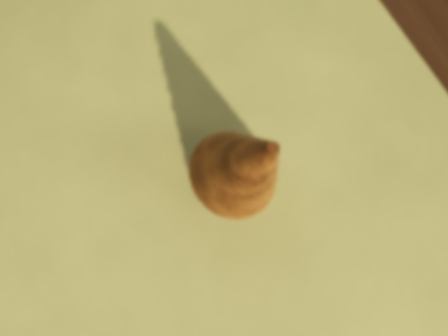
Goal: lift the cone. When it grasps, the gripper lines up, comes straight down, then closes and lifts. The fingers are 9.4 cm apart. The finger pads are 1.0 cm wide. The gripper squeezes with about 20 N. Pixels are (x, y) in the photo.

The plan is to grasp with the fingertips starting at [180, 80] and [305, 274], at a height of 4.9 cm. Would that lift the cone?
No
